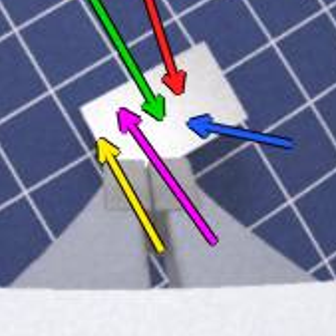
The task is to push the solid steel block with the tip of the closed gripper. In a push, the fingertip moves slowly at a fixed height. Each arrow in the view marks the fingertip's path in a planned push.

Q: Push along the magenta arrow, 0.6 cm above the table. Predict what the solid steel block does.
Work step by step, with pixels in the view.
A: The push goes from (213, 241) to (121, 112).
In the view, it goes mostly up.
The center of mass is at (162, 116).
The push's line passes left of the center of mass.
Pushing up, left of the center of mass, turns it clockwise.
Answer: It slides, and turns clockwise by about 50° (seen from above).
